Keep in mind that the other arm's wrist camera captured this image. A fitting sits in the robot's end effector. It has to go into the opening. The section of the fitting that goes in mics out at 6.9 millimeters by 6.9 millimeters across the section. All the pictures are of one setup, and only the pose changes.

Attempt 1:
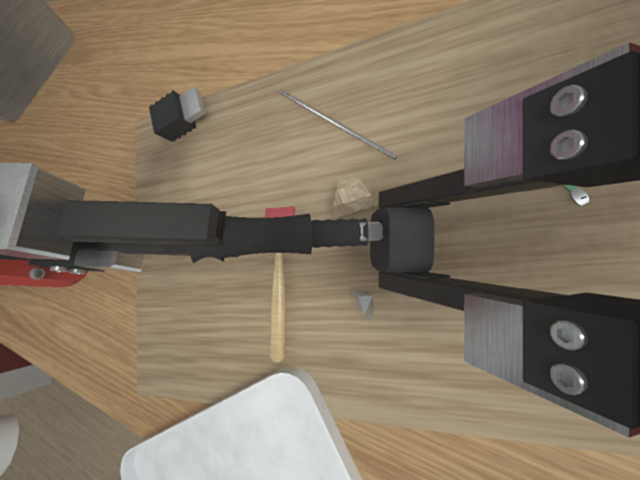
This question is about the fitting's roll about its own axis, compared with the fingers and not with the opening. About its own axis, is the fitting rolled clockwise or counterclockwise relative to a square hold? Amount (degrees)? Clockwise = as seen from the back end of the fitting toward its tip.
Clockwise, 11°
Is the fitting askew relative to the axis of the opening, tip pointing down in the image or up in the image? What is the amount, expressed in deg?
Up, 2°
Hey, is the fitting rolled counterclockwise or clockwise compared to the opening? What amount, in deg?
Counterclockwise, 3°
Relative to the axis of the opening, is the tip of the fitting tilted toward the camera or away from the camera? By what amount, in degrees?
Away, 5°
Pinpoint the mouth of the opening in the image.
(379,229)
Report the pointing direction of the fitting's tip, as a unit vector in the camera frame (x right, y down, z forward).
[0.99, -0.04, 0.14]

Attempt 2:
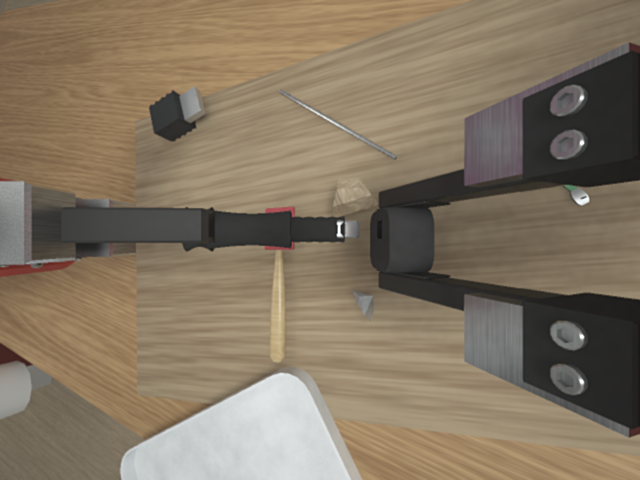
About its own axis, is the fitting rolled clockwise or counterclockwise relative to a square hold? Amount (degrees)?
0°
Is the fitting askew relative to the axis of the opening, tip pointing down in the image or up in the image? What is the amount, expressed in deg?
0°
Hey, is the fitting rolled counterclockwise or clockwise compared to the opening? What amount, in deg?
0°
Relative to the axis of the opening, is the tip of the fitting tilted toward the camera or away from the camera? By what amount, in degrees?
0°
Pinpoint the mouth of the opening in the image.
(379,229)
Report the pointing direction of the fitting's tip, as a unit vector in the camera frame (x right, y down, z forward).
[1.00, 0.00, 0.04]
